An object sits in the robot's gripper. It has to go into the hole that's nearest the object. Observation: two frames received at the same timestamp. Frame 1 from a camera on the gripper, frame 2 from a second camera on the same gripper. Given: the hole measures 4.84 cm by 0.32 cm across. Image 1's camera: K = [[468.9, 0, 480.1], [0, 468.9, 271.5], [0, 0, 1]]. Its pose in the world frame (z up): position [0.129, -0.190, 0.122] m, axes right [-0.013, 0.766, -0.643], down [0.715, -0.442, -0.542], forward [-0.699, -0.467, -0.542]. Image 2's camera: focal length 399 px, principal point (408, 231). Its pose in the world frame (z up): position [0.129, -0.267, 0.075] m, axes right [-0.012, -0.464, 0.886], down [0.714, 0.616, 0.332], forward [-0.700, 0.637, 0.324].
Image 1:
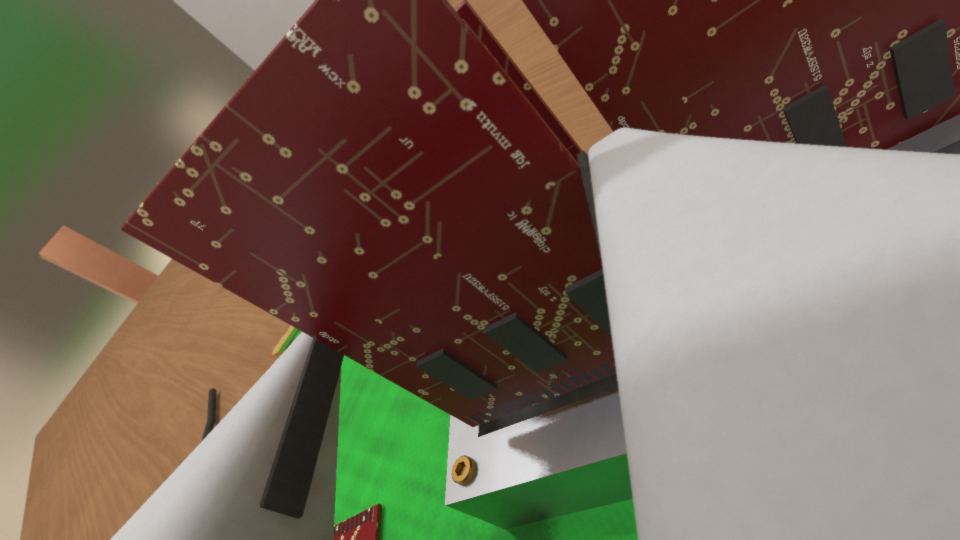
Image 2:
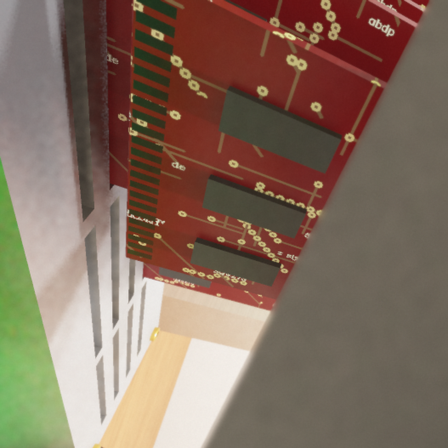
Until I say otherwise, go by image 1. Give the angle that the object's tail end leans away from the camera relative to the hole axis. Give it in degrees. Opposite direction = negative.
0
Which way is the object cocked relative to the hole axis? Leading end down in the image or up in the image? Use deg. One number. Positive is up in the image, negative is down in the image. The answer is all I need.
0
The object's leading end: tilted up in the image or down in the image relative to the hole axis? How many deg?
0°
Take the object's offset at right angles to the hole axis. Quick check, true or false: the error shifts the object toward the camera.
True
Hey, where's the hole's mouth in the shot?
(575, 394)
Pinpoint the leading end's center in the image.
(575, 385)
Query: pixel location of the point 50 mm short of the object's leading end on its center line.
(348, 208)
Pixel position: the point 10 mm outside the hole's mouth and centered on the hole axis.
(545, 371)
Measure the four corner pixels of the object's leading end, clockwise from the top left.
(475, 419), (704, 331), (708, 339), (475, 427)
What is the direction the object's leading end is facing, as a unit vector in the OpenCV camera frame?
[0.64, 0.54, 0.54]
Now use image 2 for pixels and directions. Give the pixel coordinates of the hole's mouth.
(79, 88)
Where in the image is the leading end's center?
(130, 149)
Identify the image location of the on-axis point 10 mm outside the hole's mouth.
(167, 123)
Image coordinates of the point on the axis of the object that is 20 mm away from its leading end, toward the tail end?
(282, 204)
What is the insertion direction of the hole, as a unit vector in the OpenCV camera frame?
[-0.89, -0.33, -0.32]
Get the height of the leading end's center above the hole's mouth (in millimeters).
7.0 mm
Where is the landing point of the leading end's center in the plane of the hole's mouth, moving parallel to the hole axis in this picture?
(68, 126)
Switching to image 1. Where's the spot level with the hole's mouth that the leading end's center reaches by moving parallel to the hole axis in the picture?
(596, 400)
